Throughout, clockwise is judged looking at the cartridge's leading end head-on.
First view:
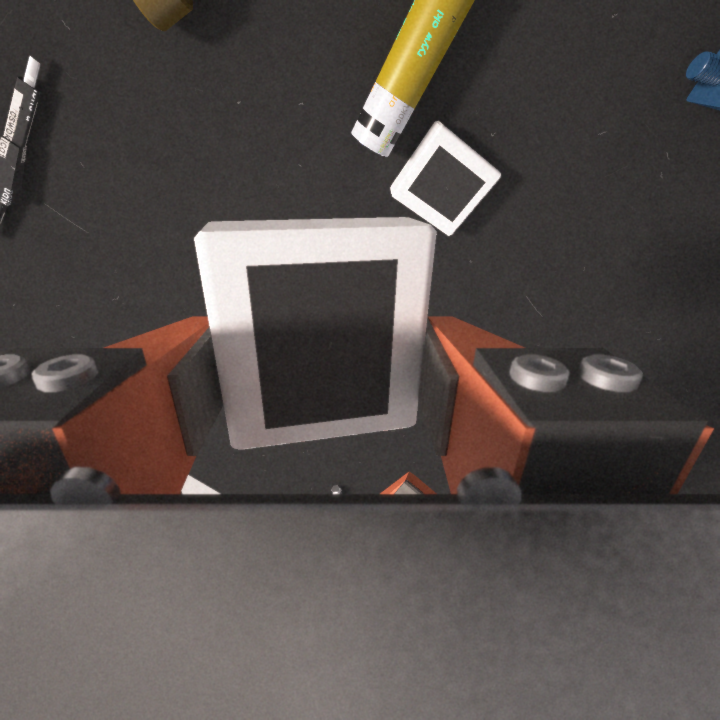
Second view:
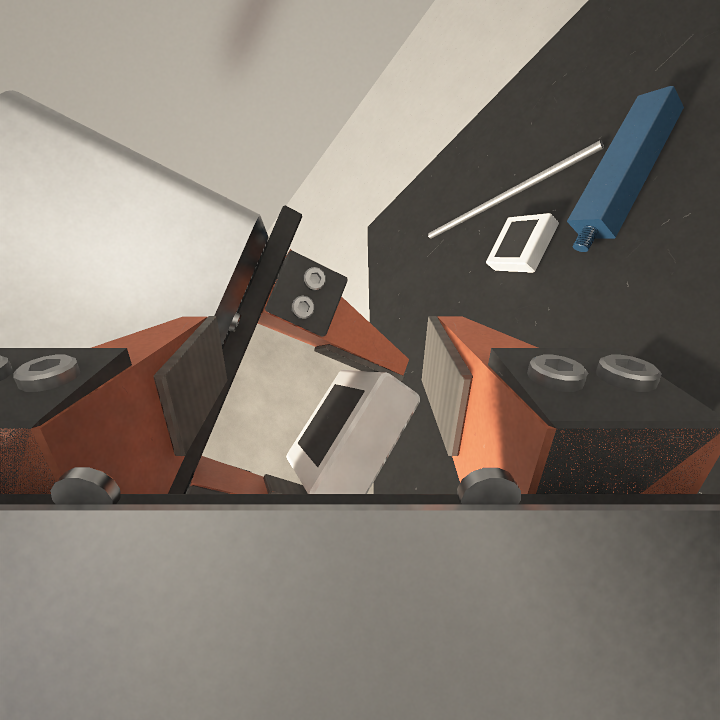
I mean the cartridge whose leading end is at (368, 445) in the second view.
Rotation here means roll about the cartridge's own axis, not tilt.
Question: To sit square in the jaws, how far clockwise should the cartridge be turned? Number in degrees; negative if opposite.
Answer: -12
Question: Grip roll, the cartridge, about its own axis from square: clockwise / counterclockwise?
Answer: clockwise
